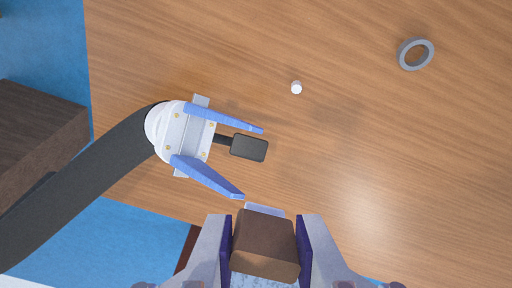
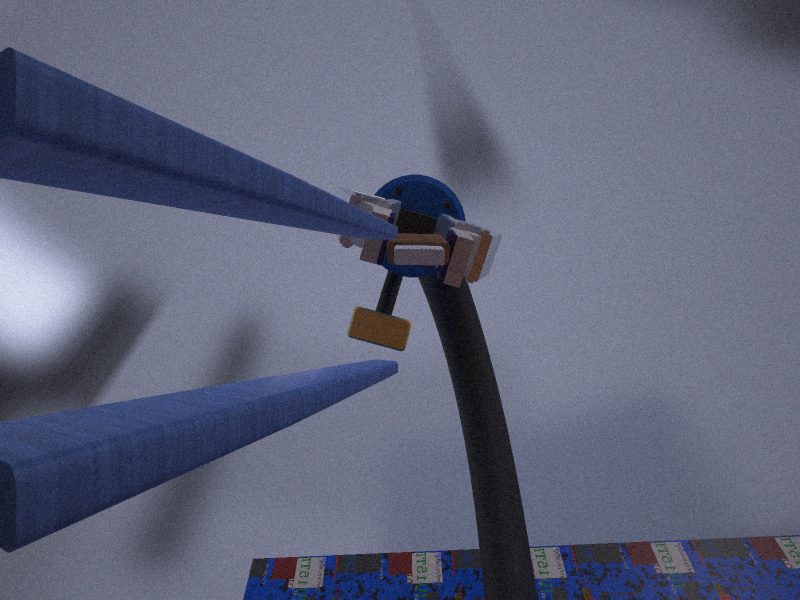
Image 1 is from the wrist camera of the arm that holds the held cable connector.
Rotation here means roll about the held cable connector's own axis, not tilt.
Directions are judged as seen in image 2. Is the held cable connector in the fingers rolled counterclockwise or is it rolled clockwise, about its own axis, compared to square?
Counterclockwise

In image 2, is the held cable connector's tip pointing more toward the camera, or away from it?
Toward

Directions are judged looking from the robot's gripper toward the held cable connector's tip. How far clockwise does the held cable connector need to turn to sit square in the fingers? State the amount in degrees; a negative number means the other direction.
-15
